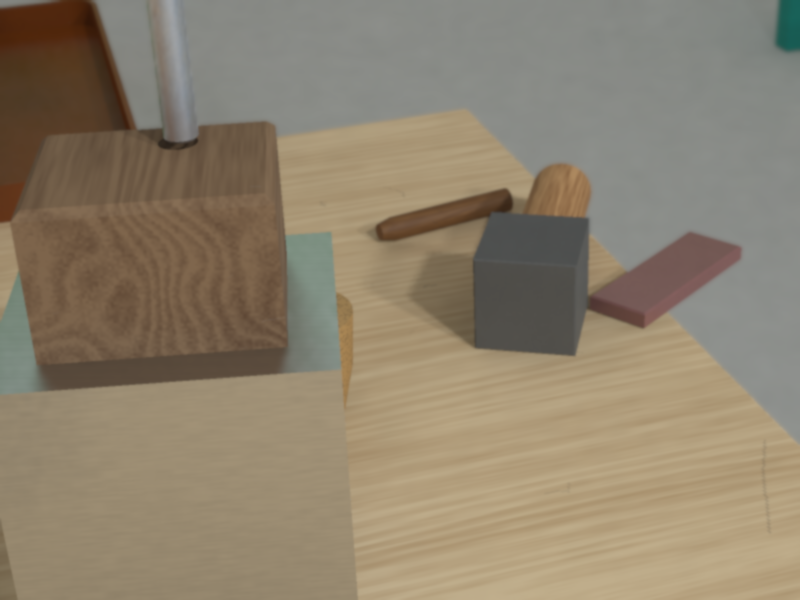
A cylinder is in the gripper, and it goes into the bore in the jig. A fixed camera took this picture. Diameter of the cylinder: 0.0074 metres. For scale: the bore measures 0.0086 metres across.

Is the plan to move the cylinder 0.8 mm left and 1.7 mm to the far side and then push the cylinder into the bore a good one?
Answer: Yes. It's already straight, so go ahead.
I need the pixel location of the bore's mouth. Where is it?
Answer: (178, 142)
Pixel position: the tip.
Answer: (181, 138)
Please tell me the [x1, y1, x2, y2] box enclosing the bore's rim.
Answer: [157, 134, 198, 150]
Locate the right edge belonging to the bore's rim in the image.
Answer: (198, 140)
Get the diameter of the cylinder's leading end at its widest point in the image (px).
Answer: 29 px
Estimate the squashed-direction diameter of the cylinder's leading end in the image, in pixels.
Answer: 10 px
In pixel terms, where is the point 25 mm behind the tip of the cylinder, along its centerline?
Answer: (167, 22)
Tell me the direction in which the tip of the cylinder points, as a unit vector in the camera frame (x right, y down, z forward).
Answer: [0.04, 0.88, 0.47]
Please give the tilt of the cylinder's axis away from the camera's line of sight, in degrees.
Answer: 69°
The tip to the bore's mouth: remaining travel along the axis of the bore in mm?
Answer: 1.5 mm
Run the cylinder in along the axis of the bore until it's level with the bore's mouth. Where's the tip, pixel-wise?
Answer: (182, 144)
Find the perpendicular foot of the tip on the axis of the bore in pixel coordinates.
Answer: (177, 135)
